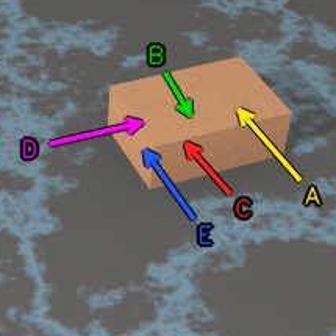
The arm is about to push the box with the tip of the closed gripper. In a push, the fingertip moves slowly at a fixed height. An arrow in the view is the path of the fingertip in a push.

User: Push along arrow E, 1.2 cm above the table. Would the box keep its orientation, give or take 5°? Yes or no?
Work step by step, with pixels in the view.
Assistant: The push goes from (193, 217) to (145, 151).
In the view, it goes mostly up.
The center of mass is at (196, 120). Projected to the push's height, it's at (196, 125).
The push's line passes left of the center of mass.
Pushing up, left of the center of mass, turns it clockwise.
Answer: No
